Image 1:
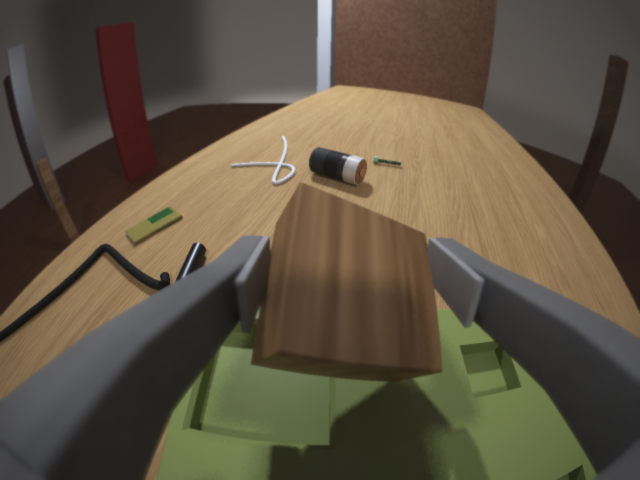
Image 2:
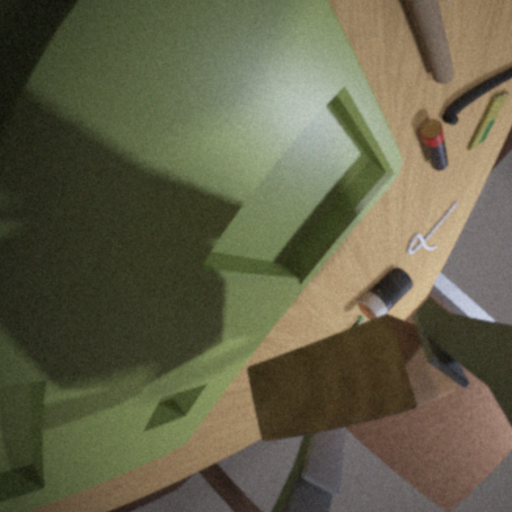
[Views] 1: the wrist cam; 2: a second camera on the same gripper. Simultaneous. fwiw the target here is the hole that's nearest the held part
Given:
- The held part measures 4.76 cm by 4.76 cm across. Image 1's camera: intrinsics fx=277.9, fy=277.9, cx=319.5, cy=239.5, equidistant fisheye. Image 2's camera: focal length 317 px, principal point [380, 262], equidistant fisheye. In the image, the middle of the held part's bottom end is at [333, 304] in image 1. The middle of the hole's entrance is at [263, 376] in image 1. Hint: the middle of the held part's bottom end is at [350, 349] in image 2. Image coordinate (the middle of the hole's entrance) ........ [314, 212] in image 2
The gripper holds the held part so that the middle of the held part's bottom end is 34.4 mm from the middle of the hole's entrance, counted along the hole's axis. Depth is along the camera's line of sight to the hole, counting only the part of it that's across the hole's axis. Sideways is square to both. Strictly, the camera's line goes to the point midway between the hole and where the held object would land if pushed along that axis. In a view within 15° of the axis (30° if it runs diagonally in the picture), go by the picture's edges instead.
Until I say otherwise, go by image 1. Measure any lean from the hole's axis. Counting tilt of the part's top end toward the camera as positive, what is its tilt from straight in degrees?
22°

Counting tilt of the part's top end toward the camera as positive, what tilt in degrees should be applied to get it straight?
-22°

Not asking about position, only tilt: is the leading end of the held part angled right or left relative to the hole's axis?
left

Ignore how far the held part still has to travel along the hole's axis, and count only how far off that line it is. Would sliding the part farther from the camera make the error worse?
Yes

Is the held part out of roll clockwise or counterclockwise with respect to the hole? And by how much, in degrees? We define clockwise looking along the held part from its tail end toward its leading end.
counterclockwise, 1°
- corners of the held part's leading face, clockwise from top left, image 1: [276, 226], [386, 263], [390, 380], [252, 362]
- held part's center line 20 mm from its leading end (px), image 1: [368, 281]
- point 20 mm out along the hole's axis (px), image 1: [254, 353]
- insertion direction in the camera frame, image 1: [-0.01, 0.78, 0.62]
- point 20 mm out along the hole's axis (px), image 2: [360, 254]
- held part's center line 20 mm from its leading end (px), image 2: [367, 408]
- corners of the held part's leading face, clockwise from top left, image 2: [249, 365], [386, 313], [434, 331], [330, 369]
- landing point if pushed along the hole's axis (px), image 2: [282, 279]
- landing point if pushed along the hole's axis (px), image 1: [329, 354]

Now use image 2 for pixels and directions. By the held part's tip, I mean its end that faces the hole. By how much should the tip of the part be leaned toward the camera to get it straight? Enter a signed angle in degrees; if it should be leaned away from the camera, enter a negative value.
10°

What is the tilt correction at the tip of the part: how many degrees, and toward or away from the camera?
10° toward the camera

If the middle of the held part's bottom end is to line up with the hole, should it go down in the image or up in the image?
up

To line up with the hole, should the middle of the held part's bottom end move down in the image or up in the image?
up
